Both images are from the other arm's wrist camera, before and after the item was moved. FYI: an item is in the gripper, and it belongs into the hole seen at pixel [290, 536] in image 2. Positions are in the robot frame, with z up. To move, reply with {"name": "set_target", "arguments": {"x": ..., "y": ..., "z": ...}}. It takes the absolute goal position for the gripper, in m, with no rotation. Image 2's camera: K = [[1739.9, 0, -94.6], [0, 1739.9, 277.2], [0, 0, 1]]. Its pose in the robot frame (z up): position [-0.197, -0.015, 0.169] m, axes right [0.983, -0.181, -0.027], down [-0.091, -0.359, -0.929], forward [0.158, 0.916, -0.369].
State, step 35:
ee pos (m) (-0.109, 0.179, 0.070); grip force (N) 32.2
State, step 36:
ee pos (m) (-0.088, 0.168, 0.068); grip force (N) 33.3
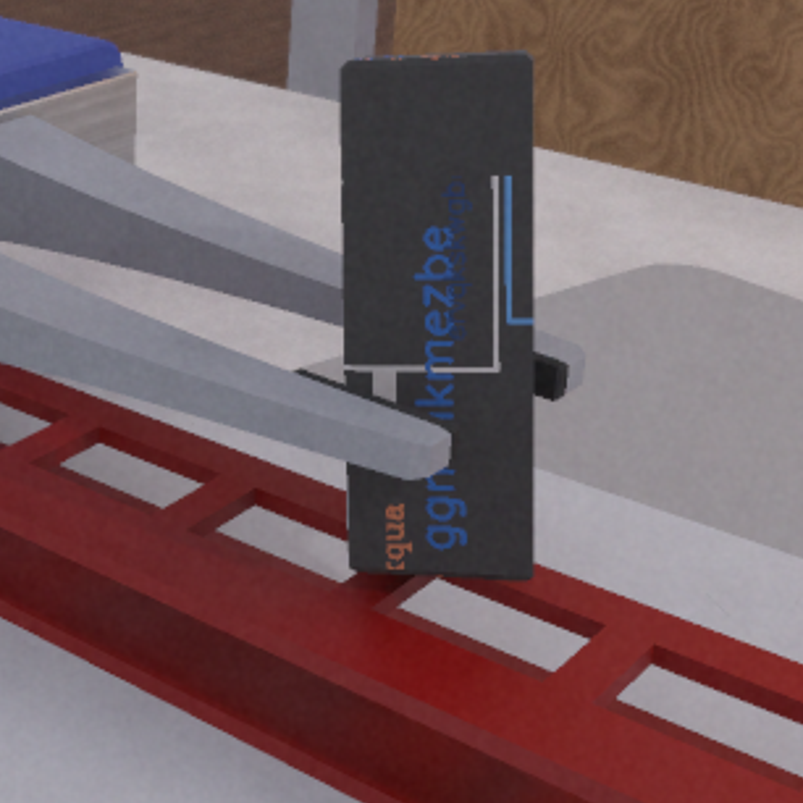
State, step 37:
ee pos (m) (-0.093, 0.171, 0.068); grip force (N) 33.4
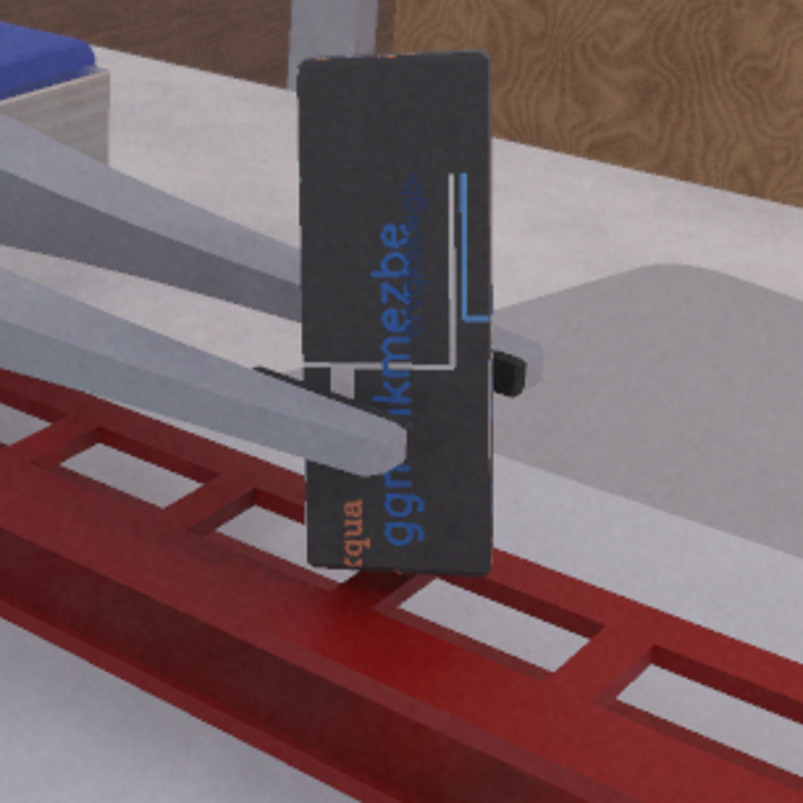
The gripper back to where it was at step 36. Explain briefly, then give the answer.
Now at (-0.093, 0.171, 0.068)
Move by (0.005, -0.003, 0.000)
x: -0.093 + 0.005 = -0.088
y: 0.171 - 0.003 = 0.168
z: 0.068 + 0.000 = 0.068
So: {"name": "set_target", "arguments": {"x": -0.088, "y": 0.168, "z": 0.068}}

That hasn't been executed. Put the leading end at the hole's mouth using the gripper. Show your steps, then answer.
Now at (-0.093, 0.171, 0.068)
Move by (-0.010, 0.014, -0.004)
x: -0.093 - 0.010 = -0.103
y: 0.171 + 0.014 = 0.185
z: 0.068 - 0.004 = 0.064
So: {"name": "set_target", "arguments": {"x": -0.103, "y": 0.185, "z": 0.064}}
